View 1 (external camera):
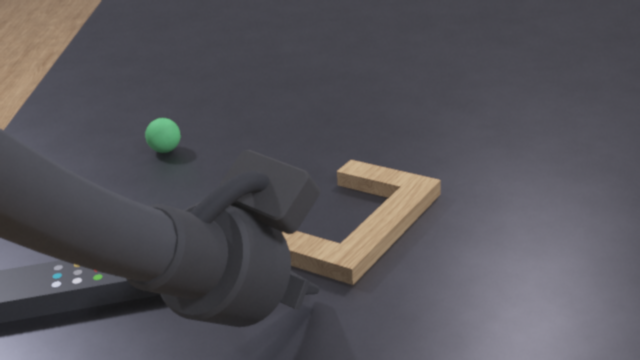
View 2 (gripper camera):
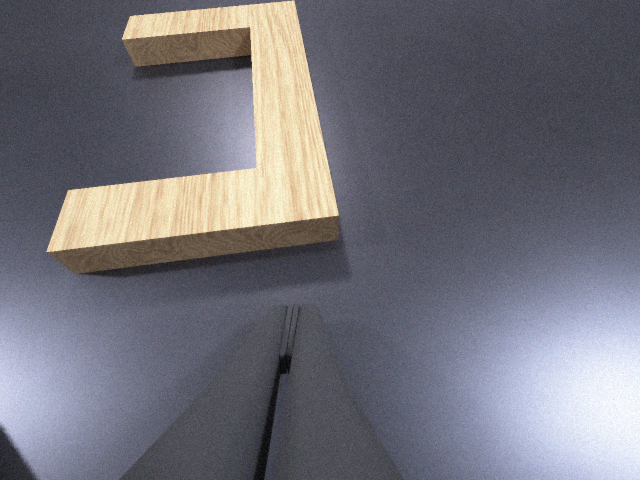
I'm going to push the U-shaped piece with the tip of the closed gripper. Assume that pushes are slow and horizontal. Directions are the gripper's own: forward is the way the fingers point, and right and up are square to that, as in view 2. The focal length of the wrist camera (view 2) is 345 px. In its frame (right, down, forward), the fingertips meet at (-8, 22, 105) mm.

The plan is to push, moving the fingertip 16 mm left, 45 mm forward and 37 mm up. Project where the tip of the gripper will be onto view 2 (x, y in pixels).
(257, 173)

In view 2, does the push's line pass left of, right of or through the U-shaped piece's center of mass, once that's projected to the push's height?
Through it

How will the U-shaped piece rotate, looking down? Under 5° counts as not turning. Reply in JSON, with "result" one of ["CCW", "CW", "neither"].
{"result": "neither"}
